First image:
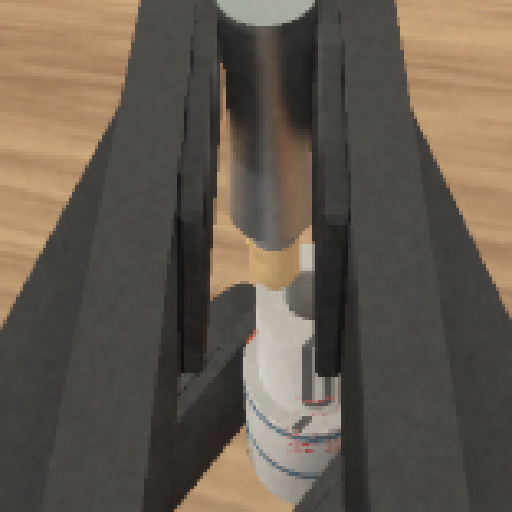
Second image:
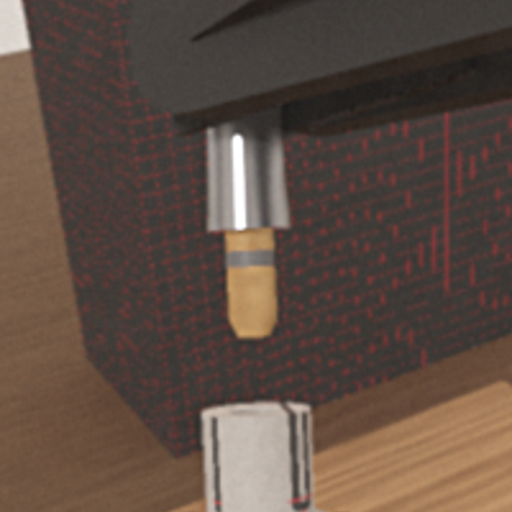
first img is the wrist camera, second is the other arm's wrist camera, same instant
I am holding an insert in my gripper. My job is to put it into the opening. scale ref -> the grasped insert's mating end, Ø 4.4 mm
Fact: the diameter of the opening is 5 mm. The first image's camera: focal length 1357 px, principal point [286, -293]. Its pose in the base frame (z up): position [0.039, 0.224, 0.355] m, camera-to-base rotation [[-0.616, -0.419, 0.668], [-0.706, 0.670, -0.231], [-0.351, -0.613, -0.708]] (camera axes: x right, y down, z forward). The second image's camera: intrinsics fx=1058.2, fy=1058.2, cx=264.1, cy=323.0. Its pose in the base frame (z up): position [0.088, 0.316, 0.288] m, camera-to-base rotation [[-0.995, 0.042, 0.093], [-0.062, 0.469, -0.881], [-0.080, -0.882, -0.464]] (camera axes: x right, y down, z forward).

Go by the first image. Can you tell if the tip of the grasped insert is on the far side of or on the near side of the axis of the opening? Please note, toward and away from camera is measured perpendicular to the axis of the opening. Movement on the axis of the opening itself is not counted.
near side
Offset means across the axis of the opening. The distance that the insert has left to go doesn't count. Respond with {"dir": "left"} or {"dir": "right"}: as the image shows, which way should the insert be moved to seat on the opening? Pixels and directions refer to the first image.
{"dir": "right"}
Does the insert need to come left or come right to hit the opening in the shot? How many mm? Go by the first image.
Right, 3 mm
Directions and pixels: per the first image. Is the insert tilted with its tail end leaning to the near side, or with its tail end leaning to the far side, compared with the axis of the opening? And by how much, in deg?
0°
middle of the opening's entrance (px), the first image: [312, 294]
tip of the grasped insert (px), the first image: [275, 275]
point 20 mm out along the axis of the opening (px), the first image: [311, 148]
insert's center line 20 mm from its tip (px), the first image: [270, 118]
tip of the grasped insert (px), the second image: [254, 335]
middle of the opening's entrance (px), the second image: [256, 410]
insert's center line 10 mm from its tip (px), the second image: [249, 228]
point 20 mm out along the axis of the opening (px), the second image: [246, 205]
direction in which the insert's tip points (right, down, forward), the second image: [0.05, 1.00, 0.04]
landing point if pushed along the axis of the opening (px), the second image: [257, 416]
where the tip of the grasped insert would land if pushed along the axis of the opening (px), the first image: [277, 327]
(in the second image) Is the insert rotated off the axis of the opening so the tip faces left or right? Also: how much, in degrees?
0°
